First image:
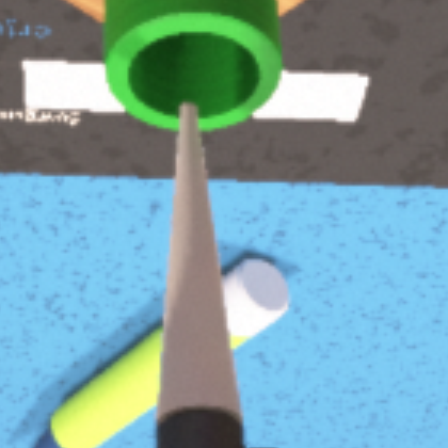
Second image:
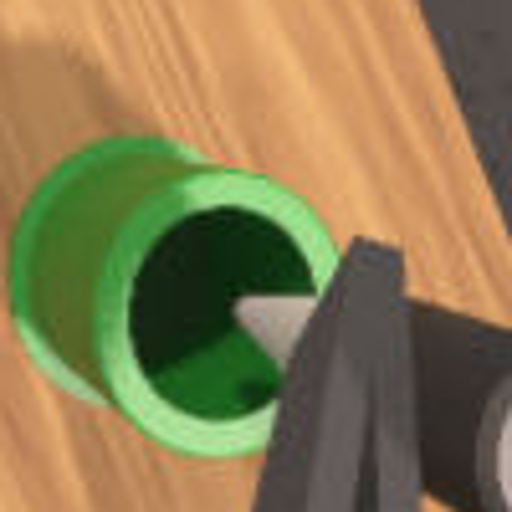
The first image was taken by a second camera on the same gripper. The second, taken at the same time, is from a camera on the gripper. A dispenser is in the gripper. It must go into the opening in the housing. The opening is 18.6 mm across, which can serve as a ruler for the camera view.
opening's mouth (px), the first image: [194, 77]
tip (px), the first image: [188, 108]
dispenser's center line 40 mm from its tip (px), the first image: [197, 365]
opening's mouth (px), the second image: [223, 311]
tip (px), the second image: [247, 310]
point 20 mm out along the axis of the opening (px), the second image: [273, 335]
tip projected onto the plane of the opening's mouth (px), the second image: [236, 305]
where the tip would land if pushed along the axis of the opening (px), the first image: [187, 81]

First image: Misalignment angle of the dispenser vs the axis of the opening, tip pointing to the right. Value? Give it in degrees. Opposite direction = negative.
0

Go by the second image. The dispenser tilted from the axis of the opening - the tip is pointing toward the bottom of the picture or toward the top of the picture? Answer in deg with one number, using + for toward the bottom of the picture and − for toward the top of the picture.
0
